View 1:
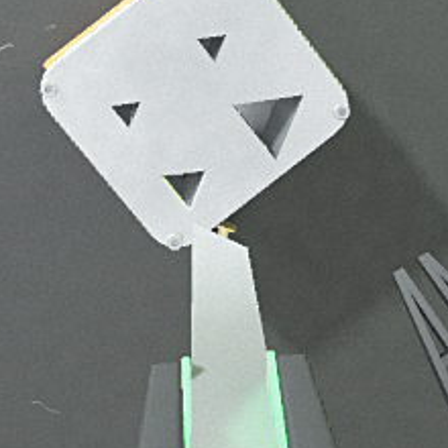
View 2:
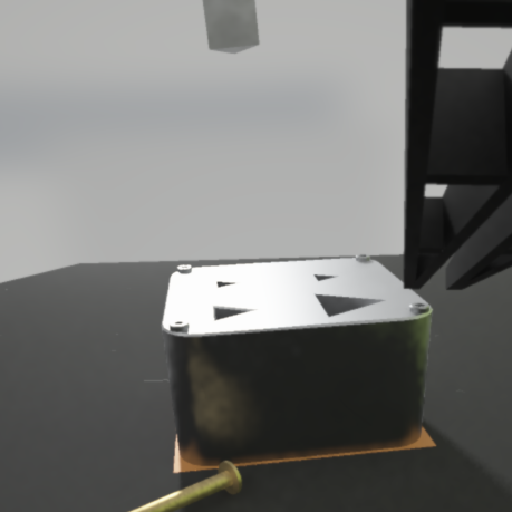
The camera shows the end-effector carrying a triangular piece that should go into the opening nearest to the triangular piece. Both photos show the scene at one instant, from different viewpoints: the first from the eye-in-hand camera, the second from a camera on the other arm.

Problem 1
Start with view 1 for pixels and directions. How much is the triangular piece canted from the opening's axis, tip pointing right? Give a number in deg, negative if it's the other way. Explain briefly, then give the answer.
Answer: Tip at (212, 250)
50 mm back along its center line: (222, 416)
If it were straight, that would be at (252, 418)
The difference has a component of 28.9 px left
At about 7.46 px/mm, that's 28.9 / 7.46 = 3.9 mm
Its rear end leans asin(3.9 / 50) = 4° that way, so its tip points right
Answer: 4

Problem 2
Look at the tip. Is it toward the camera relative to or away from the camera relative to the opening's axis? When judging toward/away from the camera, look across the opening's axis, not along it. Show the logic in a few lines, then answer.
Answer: View 1: tip at (212, 250), opening at (186, 185)
View 2: tip at (234, 49), opening at (228, 311)
Let g be the gap along the axis, d the offset away from view 1's camera, and s the offset to the right in view 1
s ≈ 3.3 mm
In view 1 it looks 14.3 mm out along the axis: 0.34 g + 0.94 d - 0.02 s = 14.3
In view 2 it looks 67.0 mm out along the axis: 0.95 g - 0.28 d - 0.13 s = 67.0
Solving: g = 68.2 mm, d = -9.4 mm
Answer: Toward

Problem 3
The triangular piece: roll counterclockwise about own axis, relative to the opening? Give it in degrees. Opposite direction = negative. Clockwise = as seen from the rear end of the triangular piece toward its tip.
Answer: -33

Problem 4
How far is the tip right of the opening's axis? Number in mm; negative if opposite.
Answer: 3.3

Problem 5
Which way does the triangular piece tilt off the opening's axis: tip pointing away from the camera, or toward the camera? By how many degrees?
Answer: 1° away

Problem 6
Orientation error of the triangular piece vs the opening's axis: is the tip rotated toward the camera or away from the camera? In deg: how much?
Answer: 1° away
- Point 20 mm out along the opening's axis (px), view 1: (190, 209)
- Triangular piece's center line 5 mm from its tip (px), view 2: (231, 26)
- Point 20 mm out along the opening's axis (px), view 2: (223, 244)
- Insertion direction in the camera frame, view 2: [0.03, 0.89, 0.46]
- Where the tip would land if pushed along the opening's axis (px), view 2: (250, 303)
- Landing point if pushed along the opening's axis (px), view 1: (190, 156)

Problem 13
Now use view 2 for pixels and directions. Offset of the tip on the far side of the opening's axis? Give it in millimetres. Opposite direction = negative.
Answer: 7.2

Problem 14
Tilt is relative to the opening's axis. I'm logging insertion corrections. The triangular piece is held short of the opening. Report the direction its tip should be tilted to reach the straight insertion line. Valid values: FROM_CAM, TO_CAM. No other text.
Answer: FROM_CAM

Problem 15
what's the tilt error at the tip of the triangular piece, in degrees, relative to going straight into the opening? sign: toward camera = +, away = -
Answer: +3°
